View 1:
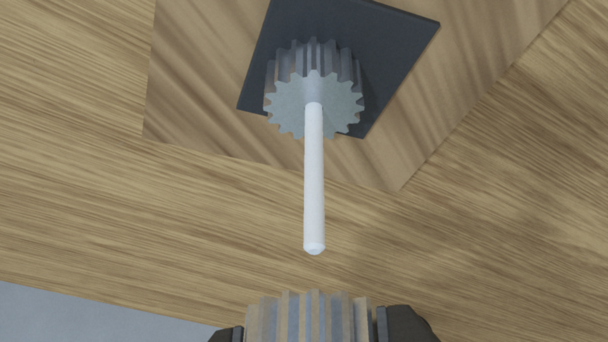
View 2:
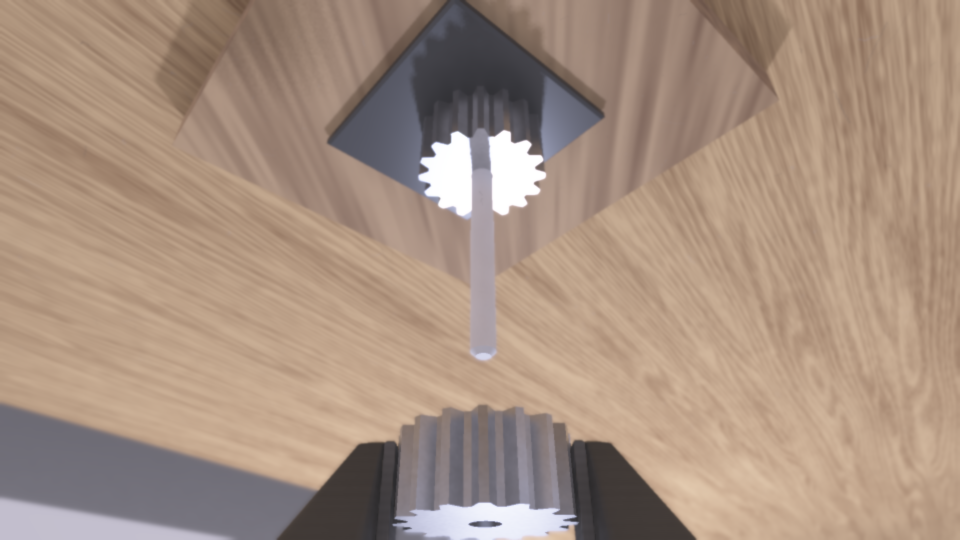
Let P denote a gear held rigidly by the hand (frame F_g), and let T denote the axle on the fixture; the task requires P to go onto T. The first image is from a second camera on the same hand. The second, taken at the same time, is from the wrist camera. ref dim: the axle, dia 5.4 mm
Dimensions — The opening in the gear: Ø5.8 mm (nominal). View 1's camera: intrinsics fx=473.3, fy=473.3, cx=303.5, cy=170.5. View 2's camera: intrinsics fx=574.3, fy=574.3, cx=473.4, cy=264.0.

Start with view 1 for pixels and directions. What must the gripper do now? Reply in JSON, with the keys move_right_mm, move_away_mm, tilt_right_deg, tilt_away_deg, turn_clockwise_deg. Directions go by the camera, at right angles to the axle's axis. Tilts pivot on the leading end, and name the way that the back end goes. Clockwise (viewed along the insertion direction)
{"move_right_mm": 0.0, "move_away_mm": -0.1, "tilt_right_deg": 0, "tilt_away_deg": 0, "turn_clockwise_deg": 0}
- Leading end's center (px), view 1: (314, 315)
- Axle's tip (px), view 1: (314, 251)
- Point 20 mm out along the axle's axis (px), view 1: (314, 332)
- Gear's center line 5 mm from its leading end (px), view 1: (314, 337)
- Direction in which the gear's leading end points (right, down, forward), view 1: [0.01, -0.80, 0.60]
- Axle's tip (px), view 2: (483, 356)
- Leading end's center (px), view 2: (484, 436)
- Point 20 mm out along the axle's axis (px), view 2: (484, 456)
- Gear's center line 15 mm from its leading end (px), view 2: (485, 523)
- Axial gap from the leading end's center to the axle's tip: 16 mm
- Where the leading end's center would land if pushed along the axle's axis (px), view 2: (483, 356)
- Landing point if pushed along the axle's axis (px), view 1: (314, 251)
